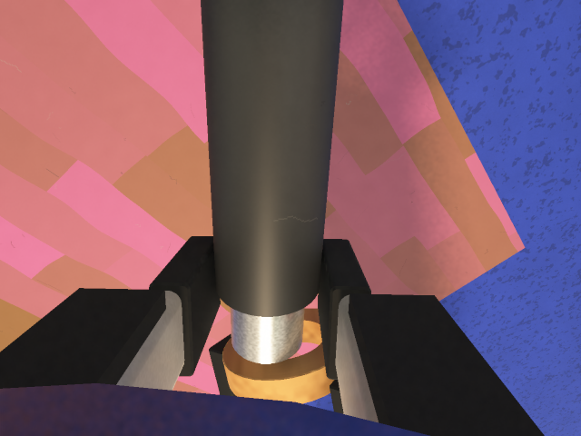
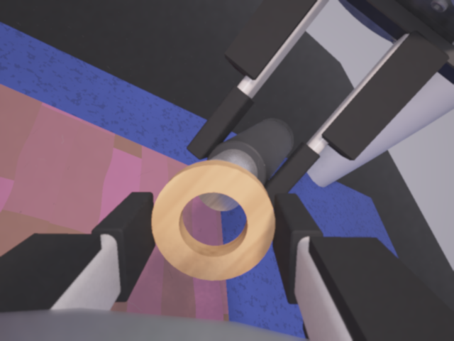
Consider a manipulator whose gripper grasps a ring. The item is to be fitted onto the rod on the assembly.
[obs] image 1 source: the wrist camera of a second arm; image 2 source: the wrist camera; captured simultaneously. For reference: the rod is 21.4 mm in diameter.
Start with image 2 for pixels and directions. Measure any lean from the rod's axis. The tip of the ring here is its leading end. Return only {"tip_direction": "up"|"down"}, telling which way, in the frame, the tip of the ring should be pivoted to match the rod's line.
{"tip_direction": "up"}
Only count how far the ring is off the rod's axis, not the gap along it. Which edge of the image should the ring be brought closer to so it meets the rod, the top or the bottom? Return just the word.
top
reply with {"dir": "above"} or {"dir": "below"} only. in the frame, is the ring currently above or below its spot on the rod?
{"dir": "below"}
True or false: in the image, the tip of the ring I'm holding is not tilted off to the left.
False
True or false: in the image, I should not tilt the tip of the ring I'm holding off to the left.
True
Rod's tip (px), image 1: (267, 336)
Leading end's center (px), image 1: (288, 338)
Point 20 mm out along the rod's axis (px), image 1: (266, 384)
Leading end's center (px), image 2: (214, 216)
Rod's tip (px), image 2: (219, 185)
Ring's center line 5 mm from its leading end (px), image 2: (213, 221)
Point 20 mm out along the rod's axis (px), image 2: (198, 204)
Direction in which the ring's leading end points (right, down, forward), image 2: [0.01, -0.23, 0.97]
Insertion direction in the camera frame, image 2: [0.33, -0.27, 0.90]
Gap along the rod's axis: 7.2 mm
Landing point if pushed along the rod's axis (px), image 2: (221, 209)
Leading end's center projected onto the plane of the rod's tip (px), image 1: (289, 321)
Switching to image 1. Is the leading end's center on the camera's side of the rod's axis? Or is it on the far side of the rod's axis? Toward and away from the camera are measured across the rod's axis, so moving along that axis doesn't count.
Far side
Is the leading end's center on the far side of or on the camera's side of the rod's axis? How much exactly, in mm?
7.3 mm to the far side
